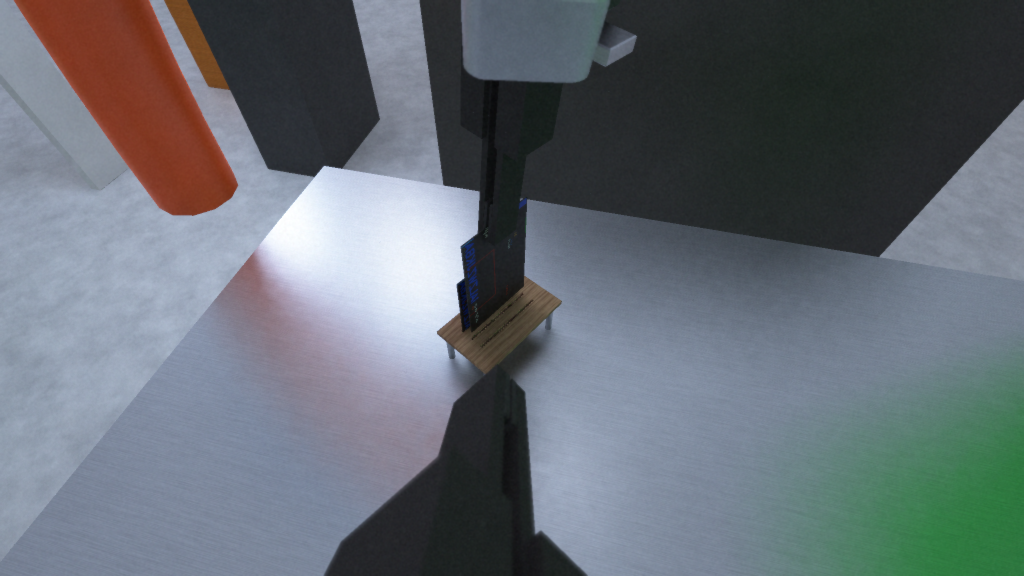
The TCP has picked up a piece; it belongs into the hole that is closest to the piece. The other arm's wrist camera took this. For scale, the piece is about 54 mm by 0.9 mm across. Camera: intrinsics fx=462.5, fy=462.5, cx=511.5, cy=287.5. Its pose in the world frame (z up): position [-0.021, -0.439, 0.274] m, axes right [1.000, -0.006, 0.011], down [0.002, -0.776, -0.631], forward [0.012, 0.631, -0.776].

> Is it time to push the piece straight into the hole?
Yes. It's lined up and straight, so guide it straight in.
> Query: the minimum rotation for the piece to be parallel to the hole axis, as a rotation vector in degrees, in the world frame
[-1, 0, 0]
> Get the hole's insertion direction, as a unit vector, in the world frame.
[0.00, 0.00, -1.00]
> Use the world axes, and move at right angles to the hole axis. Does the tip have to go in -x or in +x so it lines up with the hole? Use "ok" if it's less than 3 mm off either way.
ok
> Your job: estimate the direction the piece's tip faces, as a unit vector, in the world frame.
[0.01, 0.02, -1.00]
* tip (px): (498, 308)
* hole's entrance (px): (498, 315)
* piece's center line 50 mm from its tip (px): (496, 262)
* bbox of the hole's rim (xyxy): [472, 293, 522, 338]
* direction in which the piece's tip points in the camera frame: [0.00, 0.61, 0.79]
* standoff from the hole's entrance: 8.2 mm
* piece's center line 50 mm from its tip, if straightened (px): (497, 260)
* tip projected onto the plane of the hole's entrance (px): (498, 315)
